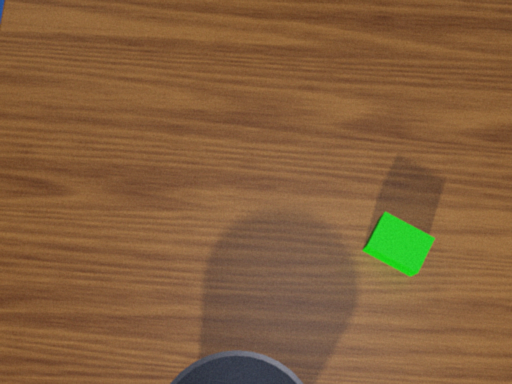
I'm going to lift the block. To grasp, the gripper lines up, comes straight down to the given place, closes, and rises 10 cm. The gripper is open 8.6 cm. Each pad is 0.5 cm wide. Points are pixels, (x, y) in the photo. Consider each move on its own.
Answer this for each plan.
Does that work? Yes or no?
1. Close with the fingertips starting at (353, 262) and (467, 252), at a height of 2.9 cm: No
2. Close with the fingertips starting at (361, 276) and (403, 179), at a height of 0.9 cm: Yes
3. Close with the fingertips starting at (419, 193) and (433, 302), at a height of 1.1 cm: No
